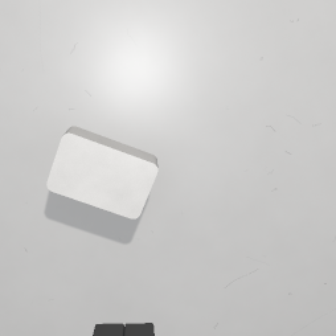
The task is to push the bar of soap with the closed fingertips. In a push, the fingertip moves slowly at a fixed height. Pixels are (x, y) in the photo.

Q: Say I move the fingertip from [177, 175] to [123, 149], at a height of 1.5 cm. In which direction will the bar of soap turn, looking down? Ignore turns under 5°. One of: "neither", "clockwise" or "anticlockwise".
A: anticlockwise
